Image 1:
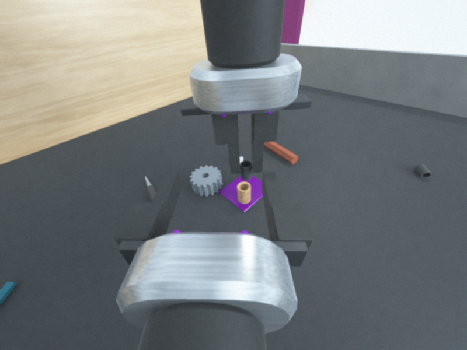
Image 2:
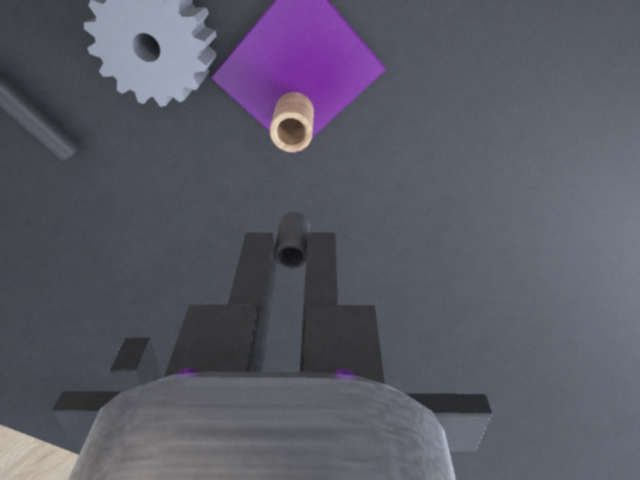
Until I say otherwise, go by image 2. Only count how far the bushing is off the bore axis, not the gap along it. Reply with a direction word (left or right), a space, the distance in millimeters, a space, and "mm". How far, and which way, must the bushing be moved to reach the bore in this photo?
left 6.3 mm

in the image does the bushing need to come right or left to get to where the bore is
left

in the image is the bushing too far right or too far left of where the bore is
too far right

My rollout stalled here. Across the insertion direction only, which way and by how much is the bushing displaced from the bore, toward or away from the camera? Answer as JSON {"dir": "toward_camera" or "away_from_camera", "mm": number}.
{"dir": "away_from_camera", "mm": 22.1}

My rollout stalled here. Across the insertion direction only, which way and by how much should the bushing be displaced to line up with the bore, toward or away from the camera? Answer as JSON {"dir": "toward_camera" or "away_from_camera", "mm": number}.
{"dir": "toward_camera", "mm": 22.1}

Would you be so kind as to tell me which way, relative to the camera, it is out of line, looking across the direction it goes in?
Away from the camera

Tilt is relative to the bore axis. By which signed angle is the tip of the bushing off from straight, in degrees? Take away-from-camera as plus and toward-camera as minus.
-3°
